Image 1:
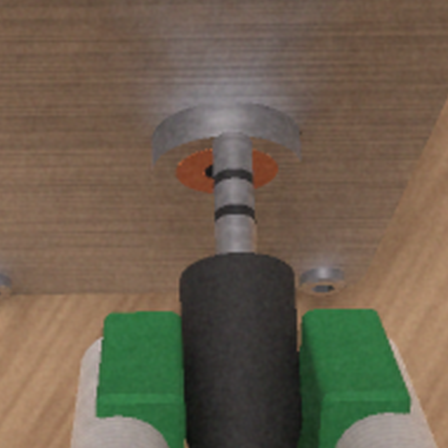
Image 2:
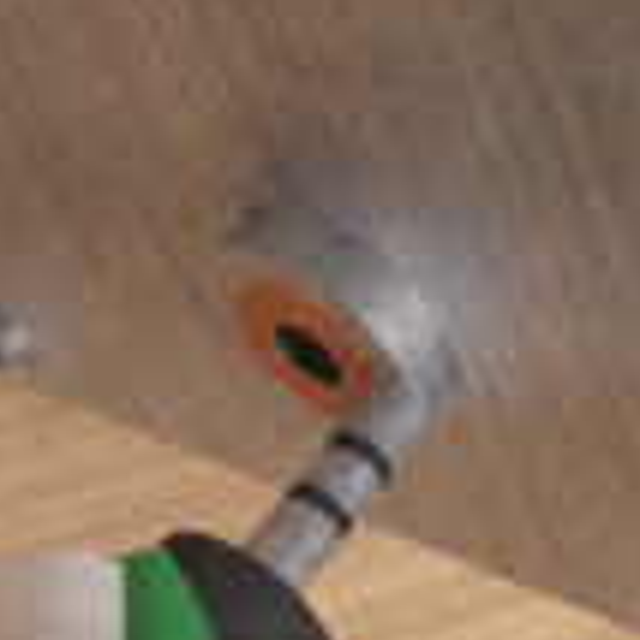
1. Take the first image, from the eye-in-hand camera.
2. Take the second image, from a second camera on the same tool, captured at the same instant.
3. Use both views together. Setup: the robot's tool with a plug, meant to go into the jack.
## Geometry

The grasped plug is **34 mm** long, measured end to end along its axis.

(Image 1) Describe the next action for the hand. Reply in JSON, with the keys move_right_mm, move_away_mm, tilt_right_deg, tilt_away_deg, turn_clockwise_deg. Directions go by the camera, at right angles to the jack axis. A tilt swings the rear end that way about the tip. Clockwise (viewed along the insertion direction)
{"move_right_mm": -0.6, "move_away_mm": 7.1, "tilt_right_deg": 0, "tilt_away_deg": 6, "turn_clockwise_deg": 0}
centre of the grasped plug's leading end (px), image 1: [231, 138]
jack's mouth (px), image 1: [226, 171]
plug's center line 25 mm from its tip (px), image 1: [241, 400]
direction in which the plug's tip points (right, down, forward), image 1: [-0.01, -0.94, 0.35]
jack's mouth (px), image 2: [308, 354]
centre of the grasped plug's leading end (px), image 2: [409, 396]
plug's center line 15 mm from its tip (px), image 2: [233, 619]
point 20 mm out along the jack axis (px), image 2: [44, 631]
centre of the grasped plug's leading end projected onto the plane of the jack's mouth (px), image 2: [412, 392]
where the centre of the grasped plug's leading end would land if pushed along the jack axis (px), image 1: [231, 135]
